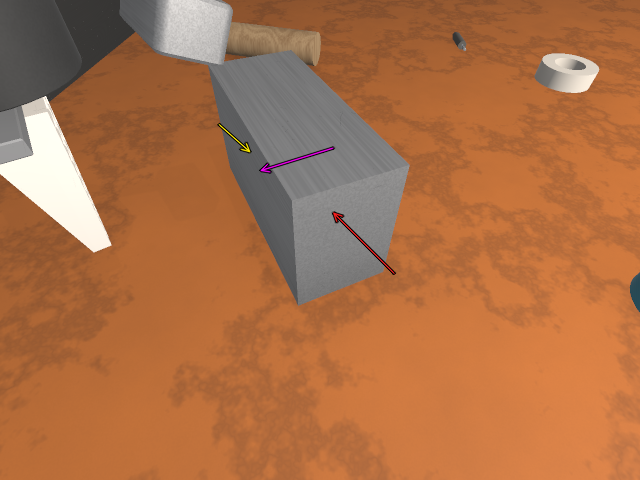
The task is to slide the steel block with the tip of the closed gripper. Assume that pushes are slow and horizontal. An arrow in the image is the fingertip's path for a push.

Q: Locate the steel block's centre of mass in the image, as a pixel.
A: (294, 166)

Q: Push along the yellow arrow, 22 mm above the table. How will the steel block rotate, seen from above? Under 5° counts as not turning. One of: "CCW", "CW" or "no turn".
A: no turn
